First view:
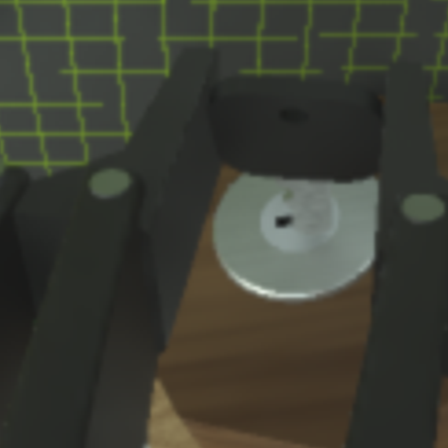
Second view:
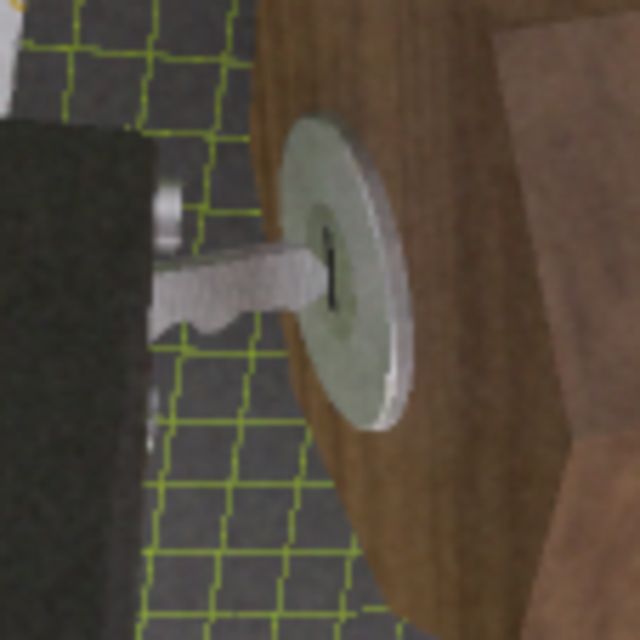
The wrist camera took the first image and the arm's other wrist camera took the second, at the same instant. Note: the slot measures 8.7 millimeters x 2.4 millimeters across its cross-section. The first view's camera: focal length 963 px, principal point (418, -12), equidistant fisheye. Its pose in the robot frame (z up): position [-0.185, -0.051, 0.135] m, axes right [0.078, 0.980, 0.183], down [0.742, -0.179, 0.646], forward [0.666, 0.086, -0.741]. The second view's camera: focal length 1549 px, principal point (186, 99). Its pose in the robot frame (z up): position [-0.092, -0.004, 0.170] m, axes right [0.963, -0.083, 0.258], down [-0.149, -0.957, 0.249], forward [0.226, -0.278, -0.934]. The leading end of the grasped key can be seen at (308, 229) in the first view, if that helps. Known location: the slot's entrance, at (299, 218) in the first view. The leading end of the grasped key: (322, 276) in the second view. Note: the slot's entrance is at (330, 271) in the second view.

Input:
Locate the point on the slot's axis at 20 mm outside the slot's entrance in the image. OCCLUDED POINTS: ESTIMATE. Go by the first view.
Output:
(278, 148)
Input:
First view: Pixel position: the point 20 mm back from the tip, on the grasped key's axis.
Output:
(302, 177)
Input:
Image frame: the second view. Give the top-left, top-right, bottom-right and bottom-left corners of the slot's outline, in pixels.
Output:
(323, 226), (332, 234), (337, 316), (328, 307)
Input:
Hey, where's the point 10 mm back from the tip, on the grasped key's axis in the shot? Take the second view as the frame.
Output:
(230, 292)
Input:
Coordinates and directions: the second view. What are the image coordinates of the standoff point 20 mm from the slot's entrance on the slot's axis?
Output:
(135, 307)
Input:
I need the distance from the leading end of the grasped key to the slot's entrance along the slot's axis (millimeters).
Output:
2.2 mm
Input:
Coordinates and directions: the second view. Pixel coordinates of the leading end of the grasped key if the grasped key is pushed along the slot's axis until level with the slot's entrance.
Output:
(344, 272)
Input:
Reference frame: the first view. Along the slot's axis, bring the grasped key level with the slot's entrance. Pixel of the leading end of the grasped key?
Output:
(310, 236)
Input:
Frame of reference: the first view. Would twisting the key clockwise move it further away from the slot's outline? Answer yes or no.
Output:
Yes
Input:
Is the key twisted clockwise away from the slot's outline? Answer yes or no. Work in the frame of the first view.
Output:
Yes
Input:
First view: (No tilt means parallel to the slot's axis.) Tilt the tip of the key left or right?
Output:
Right
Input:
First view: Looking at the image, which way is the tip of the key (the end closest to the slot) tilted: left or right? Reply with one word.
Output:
left
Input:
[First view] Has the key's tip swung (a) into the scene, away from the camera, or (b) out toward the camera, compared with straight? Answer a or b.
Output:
a
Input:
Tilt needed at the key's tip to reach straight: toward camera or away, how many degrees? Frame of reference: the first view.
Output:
Toward, 12°
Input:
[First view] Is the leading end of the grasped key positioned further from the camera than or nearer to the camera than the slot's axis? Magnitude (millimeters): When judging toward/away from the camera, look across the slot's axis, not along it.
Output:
Nearer, 4.3 mm
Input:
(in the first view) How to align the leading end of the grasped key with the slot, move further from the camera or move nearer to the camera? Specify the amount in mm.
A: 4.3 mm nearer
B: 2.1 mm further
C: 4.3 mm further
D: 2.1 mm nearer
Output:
C
